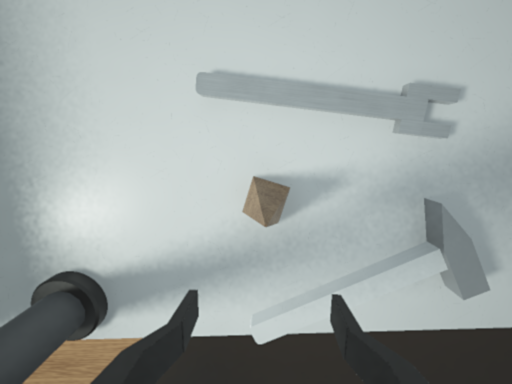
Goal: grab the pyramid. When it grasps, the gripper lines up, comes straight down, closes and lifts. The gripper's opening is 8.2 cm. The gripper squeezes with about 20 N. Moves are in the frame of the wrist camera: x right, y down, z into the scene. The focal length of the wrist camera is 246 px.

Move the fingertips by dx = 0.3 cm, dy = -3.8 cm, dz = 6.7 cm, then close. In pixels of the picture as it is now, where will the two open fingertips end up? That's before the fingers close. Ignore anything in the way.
(219, 227) and (310, 229)

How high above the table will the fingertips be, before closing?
7.6 cm

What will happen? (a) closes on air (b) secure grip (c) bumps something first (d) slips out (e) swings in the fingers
b
